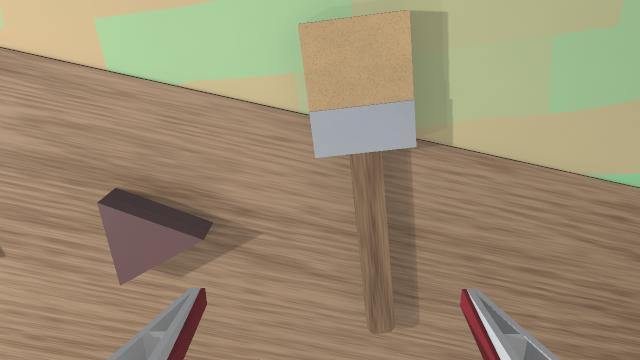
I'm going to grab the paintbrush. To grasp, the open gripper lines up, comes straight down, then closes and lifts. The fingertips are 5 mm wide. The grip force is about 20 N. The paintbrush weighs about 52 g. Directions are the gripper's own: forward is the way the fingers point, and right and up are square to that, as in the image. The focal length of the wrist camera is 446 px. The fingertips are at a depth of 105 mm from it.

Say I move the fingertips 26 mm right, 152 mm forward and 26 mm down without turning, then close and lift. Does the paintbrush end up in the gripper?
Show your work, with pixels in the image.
Open fingertips: (325, 176) and (430, 176)
Their height above the table: 9 mm
Way in: clear.
The fingers overlap it by 3 mm from their tips.
Width at the pads: 18 mm
Once gripped, the pads press on it about 10° from head-on.
Weight: about 52 g
Center of mass: (364, 152), 14 mm horizontally from the middle of where it's gripped
The pads can hold that.
Answer: Yes

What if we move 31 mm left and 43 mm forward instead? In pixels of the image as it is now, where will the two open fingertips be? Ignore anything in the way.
(148, 218) and (330, 218)

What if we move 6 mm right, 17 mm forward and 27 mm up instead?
(235, 165) and (476, 165)

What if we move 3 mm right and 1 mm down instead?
(217, 298) and (471, 300)

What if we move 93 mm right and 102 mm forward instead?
(474, 161) and (611, 160)
